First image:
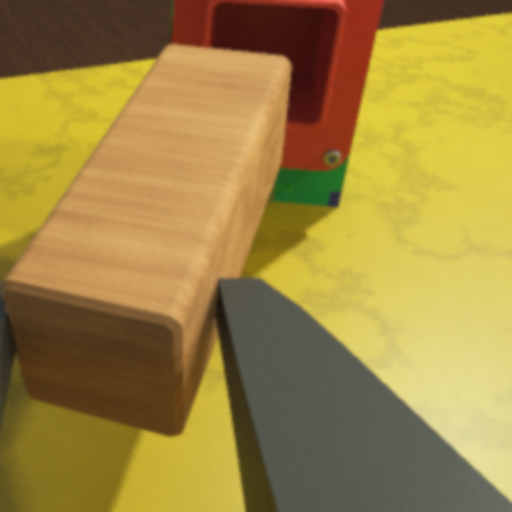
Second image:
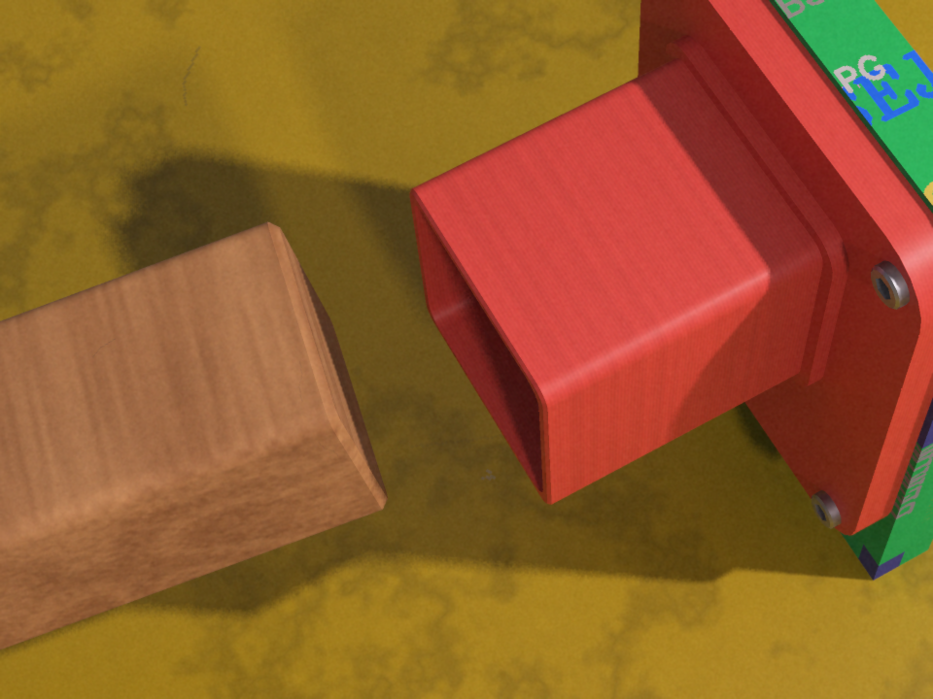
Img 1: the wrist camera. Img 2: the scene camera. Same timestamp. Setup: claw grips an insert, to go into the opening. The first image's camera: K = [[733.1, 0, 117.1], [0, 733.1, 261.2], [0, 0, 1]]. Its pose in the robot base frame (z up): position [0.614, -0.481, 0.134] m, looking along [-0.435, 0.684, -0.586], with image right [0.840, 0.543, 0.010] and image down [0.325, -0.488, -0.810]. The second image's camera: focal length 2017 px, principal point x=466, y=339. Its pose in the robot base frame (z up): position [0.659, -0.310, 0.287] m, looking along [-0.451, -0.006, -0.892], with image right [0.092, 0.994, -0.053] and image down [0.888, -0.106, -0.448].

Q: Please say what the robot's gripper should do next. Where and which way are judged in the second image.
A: Swing the insert's rear end 6.8° down in the image and 11.5° closer to the camera, pivoting on its tip. Turn it 2.5° clockwise, as seen from its rear end. Move the insert 6.7 mm down in the image and 8.5 mm closer to the camera. Then slide it straight in.
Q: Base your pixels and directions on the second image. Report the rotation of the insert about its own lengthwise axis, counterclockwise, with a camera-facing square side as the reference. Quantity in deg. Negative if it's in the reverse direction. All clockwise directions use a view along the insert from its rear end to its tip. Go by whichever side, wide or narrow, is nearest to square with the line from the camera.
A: 28.7
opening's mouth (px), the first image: x=268, y=66
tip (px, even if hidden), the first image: x=224, y=106
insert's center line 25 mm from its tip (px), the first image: x=195, y=163
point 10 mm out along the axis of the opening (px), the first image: x=268, y=81
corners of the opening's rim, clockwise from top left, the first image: x=212, y=1, x=341, y=8, x=319, y=126, x=203, y=116
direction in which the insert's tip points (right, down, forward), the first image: [0.35, -0.64, 0.68]
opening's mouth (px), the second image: x=480, y=352
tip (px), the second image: x=334, y=365
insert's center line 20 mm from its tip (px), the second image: x=185, y=420
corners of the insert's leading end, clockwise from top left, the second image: x=277, y=222, x=332, y=322, x=389, y=502, x=337, y=415
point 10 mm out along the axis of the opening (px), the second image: x=408, y=389
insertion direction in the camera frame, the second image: [0.88, -0.45, 0.17]
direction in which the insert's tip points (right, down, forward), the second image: [0.94, -0.35, -0.03]
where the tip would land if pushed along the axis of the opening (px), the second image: x=444, y=309
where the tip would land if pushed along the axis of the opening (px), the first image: x=227, y=81
